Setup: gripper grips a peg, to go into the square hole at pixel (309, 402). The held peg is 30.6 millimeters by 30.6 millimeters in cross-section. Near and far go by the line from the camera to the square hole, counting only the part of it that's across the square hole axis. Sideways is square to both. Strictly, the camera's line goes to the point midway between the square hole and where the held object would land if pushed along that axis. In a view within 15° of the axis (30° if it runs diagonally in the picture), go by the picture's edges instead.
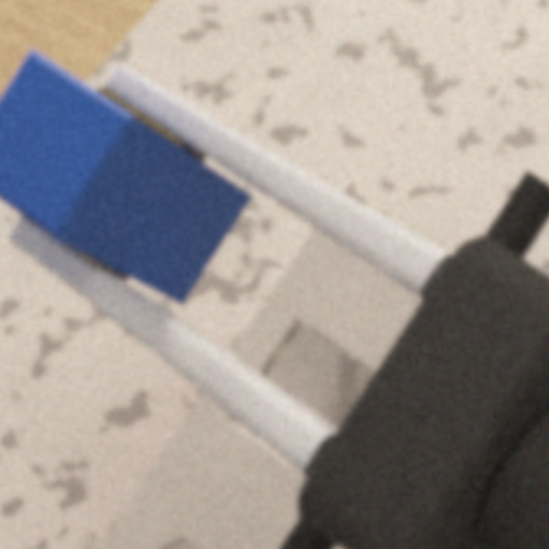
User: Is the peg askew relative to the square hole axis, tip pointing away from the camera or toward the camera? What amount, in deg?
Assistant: 0.1° away
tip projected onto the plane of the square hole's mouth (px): [290, 292]
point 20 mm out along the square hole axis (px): [279, 387]

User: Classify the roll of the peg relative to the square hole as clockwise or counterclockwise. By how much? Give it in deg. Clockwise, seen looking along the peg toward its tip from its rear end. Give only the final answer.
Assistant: 1.1° counterclockwise

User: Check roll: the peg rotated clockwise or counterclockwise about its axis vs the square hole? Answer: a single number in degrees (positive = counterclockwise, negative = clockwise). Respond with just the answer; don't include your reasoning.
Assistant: 1.1
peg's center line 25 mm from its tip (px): [123, 190]
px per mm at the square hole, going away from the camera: 3.5
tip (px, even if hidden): [171, 219]
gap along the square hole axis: 72 mm

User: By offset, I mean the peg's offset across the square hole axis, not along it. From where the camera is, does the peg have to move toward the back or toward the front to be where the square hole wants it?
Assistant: front

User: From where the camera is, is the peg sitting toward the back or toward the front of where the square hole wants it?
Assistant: back
